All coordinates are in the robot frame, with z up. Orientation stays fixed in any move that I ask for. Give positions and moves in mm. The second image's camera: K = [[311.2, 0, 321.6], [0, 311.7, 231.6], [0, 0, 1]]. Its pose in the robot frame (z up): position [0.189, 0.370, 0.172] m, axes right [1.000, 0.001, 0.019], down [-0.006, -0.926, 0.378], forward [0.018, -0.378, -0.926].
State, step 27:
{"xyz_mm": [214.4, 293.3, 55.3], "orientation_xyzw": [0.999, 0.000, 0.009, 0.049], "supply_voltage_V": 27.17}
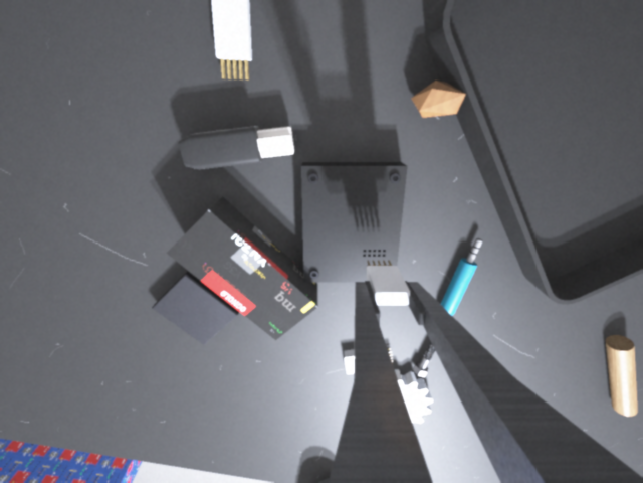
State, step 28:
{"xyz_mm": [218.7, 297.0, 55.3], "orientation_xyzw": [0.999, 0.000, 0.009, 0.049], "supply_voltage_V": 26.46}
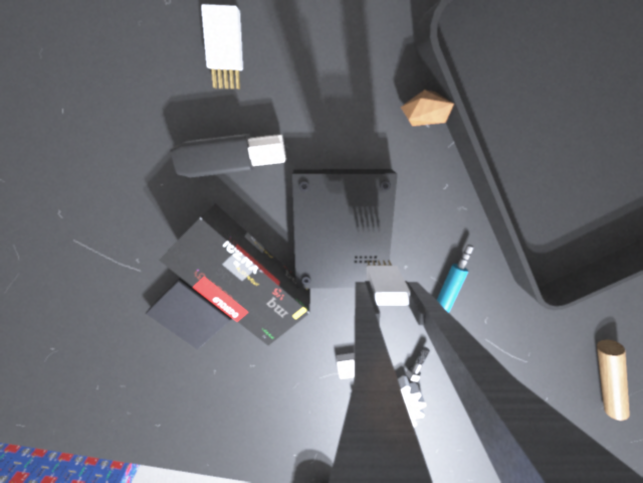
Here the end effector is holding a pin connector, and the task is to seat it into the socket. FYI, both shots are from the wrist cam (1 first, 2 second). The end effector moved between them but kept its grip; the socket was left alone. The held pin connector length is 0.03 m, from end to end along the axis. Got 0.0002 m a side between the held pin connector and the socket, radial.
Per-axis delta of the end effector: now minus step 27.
[4.3, 3.7, 0.0]
